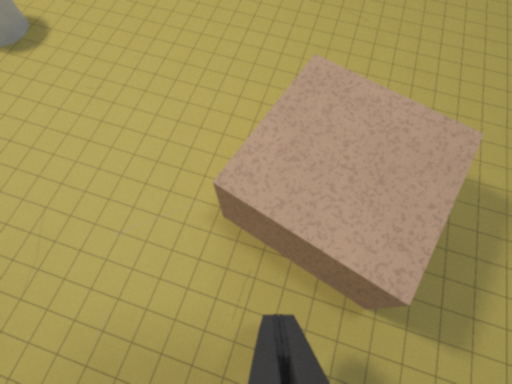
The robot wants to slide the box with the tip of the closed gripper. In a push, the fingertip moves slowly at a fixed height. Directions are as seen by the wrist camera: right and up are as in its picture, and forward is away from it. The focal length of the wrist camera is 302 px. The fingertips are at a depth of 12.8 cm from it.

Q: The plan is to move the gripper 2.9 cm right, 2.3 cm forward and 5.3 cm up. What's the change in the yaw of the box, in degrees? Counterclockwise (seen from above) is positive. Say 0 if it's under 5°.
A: 0

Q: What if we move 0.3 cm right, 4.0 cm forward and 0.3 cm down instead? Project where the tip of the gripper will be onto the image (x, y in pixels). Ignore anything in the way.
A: (278, 301)

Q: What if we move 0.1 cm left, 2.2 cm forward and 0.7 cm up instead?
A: (273, 292)

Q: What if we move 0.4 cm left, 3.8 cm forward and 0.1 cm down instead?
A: (266, 299)

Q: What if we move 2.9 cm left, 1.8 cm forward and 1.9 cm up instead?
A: (215, 271)

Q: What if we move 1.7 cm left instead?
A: (237, 327)
